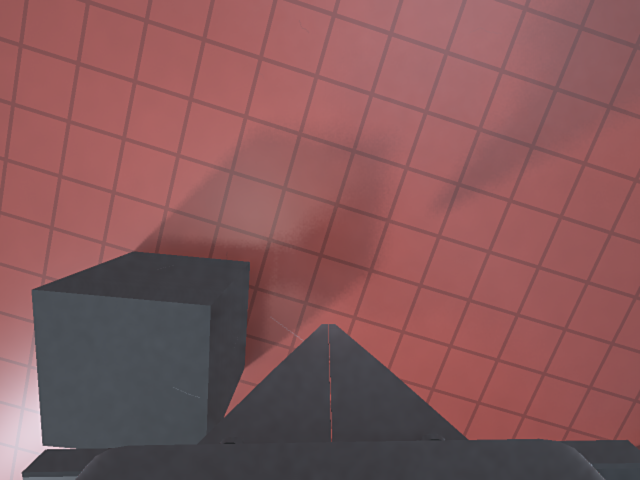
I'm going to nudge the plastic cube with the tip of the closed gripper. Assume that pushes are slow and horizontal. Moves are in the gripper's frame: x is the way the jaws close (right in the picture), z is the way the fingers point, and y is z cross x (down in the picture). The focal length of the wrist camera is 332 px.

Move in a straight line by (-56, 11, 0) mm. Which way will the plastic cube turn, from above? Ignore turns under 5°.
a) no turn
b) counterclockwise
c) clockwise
a

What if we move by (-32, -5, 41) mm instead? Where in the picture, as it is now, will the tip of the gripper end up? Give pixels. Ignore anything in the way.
(266, 286)
